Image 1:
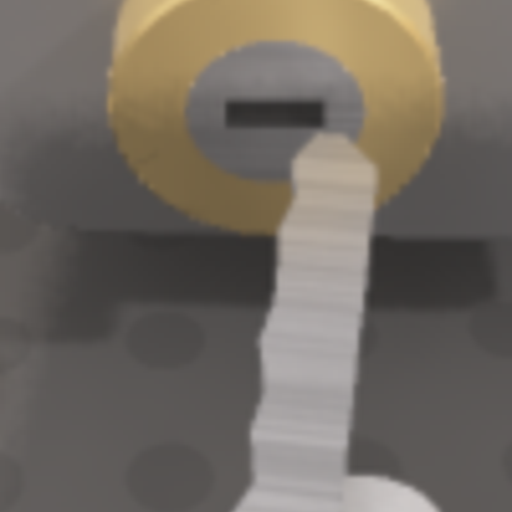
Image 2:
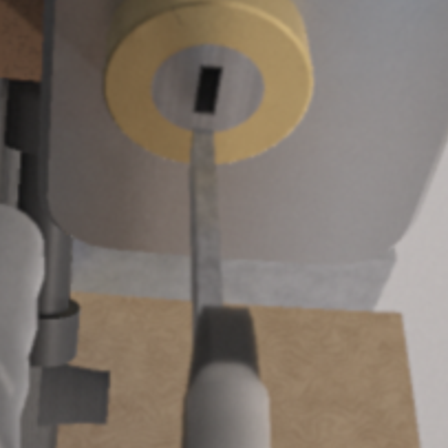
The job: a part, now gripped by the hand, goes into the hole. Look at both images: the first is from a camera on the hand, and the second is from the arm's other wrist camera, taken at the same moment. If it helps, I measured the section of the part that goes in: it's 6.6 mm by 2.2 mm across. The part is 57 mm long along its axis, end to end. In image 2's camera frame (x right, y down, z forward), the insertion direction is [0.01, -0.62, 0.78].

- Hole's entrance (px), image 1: (274, 113)
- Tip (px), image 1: (330, 147)
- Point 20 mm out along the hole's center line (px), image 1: (277, 317)
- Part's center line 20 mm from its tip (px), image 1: (299, 362)
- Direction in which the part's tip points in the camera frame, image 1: [0.17, -0.62, 0.77]
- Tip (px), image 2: (201, 135)
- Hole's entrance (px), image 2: (207, 90)
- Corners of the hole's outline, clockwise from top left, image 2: (200, 64), (223, 66), (214, 114), (192, 112)
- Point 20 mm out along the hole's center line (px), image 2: (211, 223)
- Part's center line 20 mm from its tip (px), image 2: (206, 256)
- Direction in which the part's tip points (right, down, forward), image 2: [0.01, -0.52, 0.86]
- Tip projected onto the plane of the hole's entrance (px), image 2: (200, 115)
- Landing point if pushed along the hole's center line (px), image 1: (329, 118)

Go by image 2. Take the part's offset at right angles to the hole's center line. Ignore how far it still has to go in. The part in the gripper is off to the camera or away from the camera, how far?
Away from the camera, 3.7 mm.

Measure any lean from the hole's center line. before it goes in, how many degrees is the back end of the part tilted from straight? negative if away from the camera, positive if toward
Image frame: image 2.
+7°

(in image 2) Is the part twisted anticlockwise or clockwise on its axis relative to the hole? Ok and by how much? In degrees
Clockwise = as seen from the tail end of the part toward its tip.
1° anticlockwise

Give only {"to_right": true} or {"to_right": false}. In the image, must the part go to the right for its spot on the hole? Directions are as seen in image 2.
{"to_right": true}

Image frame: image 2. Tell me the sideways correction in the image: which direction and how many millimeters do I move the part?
Right, 0.9 mm

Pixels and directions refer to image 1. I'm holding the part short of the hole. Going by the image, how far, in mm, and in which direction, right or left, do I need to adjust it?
3.8 mm, left

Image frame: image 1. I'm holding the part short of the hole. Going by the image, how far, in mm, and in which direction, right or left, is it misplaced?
3.8 mm, right
